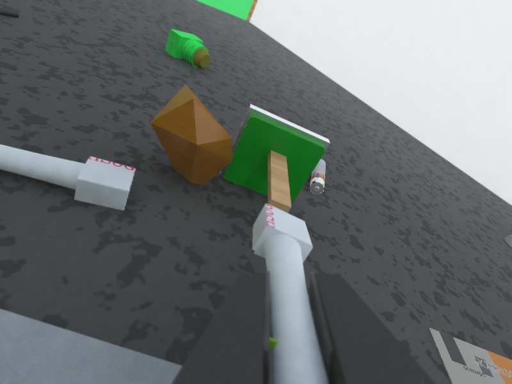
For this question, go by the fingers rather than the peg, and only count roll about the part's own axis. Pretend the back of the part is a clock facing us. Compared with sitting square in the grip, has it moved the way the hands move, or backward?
It has moved the way the hands move, 27.7°.

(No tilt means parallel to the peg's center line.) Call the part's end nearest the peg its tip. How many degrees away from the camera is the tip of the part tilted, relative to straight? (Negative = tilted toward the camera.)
12.9°

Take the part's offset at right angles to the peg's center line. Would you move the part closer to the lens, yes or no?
No

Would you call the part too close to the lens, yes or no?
Yes

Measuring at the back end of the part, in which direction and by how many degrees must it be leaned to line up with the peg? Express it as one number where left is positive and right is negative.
+2.4°

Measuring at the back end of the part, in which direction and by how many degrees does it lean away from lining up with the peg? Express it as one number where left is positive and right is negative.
-2.4°

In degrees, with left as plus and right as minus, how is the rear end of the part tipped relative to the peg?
-2.4°
